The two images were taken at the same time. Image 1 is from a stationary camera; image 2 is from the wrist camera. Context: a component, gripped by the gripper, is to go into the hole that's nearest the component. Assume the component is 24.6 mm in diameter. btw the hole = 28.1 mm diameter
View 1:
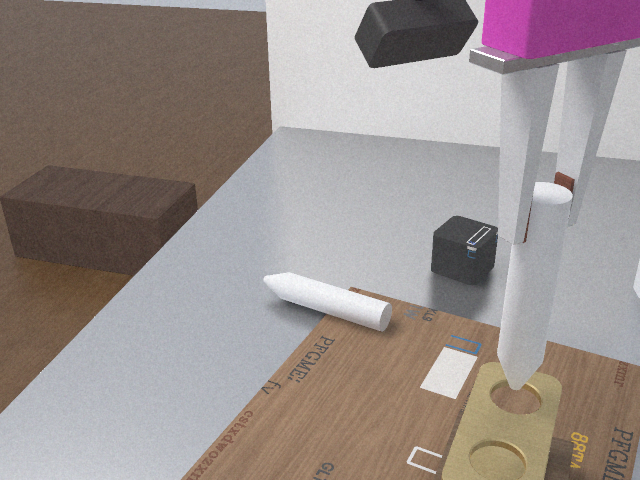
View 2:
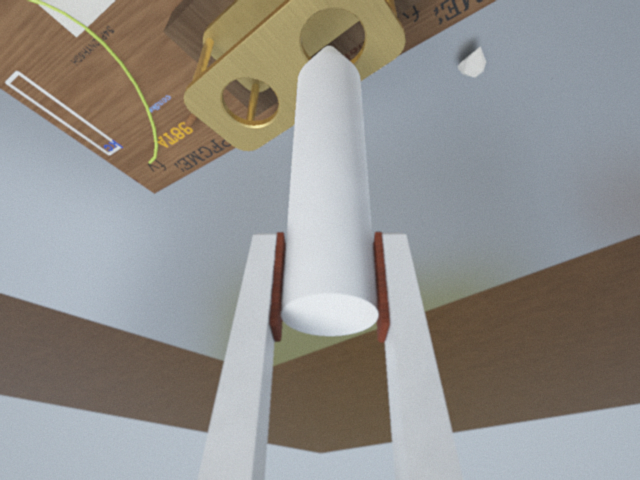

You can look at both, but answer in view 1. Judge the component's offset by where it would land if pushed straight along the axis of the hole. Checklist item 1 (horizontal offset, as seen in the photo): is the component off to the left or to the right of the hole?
Left

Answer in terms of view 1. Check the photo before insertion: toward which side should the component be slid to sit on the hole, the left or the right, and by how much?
The right, 1.2 mm

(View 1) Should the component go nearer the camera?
No

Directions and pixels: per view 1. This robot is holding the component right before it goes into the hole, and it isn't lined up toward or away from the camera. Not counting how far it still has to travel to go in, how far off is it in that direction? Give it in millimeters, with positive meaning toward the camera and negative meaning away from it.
+1.4 mm
